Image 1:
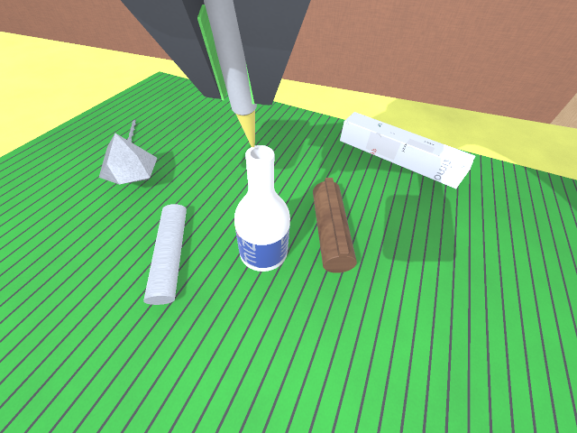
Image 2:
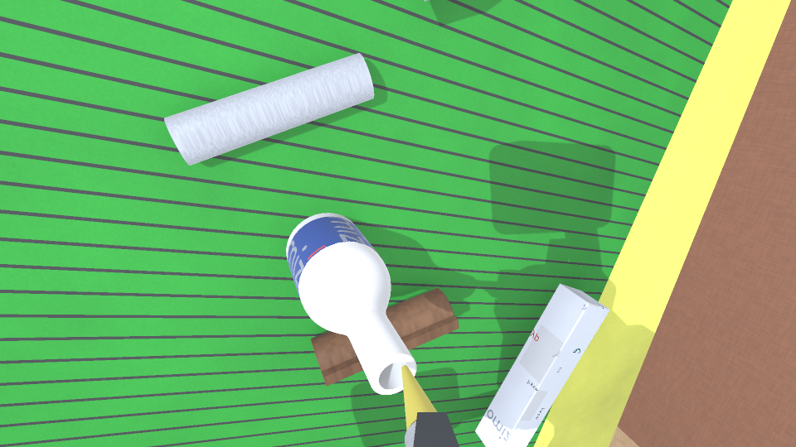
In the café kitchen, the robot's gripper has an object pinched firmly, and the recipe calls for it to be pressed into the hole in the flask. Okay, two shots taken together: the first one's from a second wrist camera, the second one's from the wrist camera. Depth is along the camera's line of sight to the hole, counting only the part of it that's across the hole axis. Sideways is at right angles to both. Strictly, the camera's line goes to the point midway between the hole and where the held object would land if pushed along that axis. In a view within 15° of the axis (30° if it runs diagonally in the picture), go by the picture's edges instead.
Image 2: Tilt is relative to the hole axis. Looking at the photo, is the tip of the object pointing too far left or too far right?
It's pointing too far right.
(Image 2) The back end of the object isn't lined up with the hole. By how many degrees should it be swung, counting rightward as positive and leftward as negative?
+8°
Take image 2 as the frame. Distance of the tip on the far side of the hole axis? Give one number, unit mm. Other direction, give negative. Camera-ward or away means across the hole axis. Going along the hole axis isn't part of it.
-2
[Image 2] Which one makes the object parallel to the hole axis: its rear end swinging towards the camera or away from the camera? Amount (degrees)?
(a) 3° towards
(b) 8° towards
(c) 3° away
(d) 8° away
d
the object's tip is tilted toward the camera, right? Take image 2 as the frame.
no
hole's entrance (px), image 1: (259, 153)
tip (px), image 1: (253, 146)
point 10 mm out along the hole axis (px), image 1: (259, 130)
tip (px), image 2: (404, 367)
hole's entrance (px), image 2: (394, 375)
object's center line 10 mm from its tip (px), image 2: (415, 400)
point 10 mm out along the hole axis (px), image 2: (412, 409)
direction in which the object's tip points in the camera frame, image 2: [-0.21, -0.32, 0.93]
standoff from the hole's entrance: 2 mm
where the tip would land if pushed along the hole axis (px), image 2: (401, 363)
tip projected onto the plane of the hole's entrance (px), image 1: (253, 149)
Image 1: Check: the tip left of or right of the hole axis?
left
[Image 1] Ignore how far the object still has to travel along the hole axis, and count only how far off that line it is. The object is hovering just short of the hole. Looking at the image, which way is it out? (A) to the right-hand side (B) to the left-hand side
B
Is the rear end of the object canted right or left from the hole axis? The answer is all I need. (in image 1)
left
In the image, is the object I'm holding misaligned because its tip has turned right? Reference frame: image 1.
Yes
